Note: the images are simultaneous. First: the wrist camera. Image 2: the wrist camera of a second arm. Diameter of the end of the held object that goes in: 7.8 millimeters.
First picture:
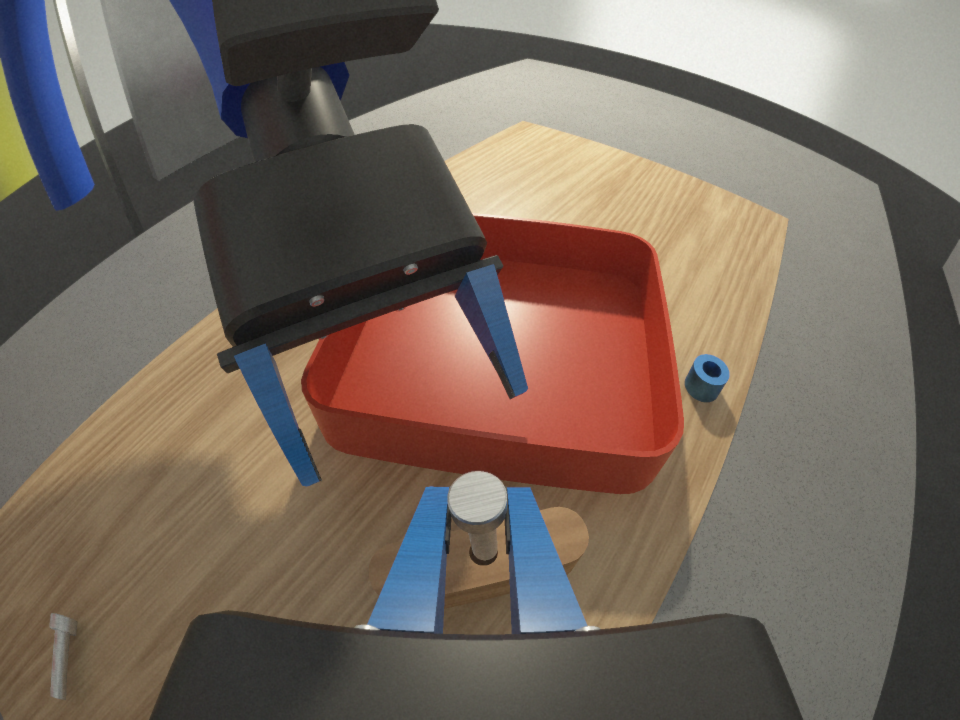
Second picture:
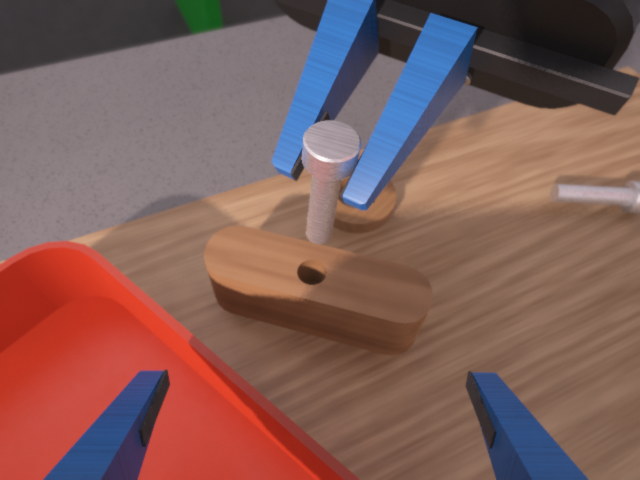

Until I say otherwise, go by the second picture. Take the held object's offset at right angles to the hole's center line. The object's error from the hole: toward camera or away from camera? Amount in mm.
Away from camera, 4 mm.

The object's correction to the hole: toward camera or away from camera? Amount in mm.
Toward camera, 4 mm.

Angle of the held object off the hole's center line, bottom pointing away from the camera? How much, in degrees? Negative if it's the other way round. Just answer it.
2

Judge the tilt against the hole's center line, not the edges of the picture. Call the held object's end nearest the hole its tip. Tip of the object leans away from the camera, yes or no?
Yes

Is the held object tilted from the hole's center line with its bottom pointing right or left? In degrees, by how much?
left, 3 degrees
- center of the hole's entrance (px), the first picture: (483, 552)
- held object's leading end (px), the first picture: (485, 548)
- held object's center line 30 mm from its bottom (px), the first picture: (479, 512)
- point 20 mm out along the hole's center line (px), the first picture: (484, 533)
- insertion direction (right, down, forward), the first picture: [-0.01, 0.65, 0.76]
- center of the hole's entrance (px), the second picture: (311, 272)
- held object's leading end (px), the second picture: (318, 233)
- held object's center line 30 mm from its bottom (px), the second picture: (328, 167)
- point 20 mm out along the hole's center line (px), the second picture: (313, 236)
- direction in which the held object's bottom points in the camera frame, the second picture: [-0.08, 0.55, 0.83]
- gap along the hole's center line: 1.7 cm
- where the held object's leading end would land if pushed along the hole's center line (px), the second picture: (317, 263)
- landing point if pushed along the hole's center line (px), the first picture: (484, 563)
